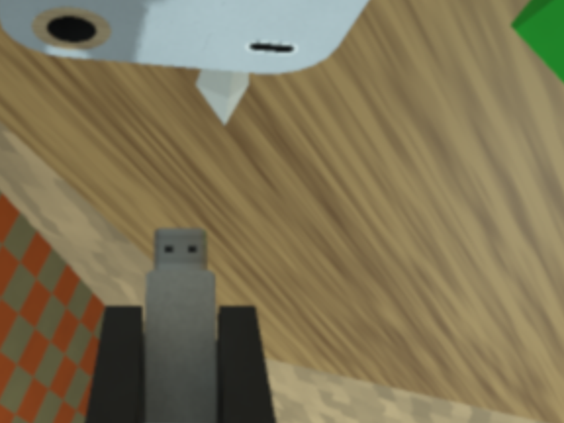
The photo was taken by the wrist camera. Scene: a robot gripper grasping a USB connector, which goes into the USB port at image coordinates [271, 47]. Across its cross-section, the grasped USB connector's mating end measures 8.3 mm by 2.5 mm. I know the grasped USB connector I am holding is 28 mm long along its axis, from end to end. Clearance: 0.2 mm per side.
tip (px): (180, 230)
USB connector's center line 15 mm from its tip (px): (180, 331)
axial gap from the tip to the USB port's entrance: 35.3 mm
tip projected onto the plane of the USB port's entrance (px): (180, 40)
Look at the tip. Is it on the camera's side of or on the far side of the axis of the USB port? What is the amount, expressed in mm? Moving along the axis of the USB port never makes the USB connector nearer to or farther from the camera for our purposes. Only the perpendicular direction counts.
3.9 mm to the camera's side
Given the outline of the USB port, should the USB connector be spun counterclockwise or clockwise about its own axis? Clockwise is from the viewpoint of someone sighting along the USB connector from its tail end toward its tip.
clockwise
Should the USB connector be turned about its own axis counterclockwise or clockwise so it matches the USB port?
clockwise
